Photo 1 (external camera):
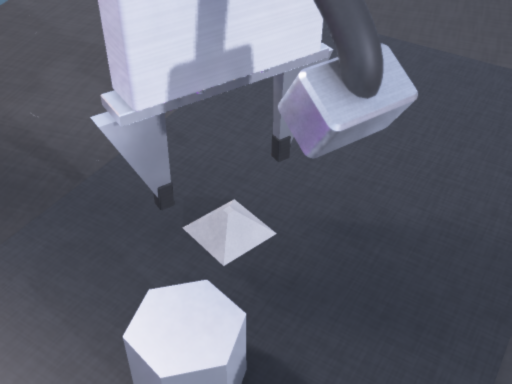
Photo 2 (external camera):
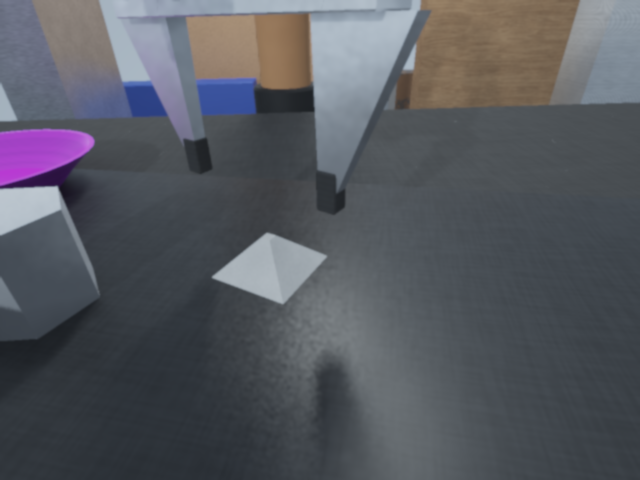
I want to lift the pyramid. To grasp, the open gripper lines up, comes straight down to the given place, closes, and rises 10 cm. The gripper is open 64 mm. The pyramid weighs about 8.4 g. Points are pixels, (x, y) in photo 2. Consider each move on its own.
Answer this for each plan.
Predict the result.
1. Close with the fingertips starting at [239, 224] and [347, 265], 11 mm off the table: It slips out of the fingers as they lift.
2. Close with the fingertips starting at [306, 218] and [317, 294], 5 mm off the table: It slips out as the fingers close.
